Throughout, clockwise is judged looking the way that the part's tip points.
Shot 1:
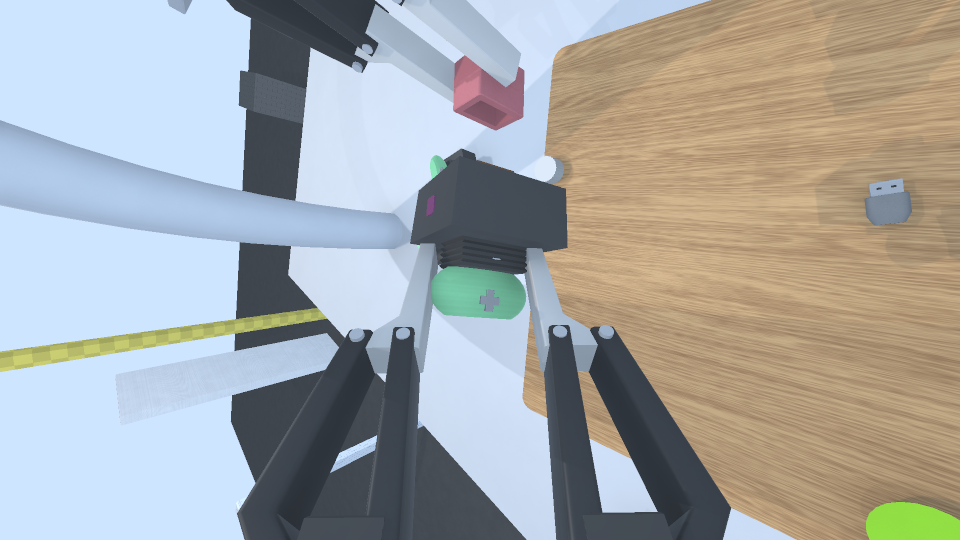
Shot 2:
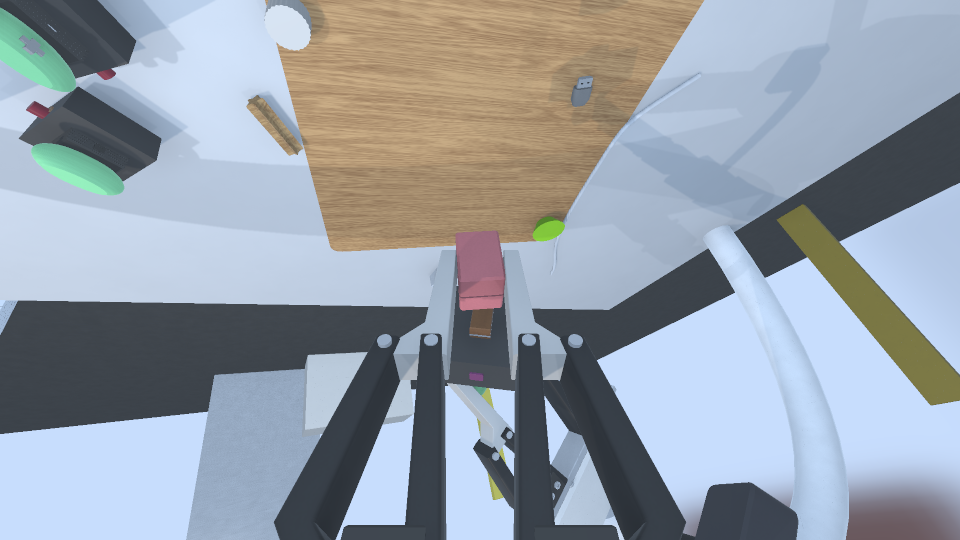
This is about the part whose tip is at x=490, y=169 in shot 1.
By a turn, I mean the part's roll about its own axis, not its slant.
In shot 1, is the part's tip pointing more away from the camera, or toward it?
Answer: away

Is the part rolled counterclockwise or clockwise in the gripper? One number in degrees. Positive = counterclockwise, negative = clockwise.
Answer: -29
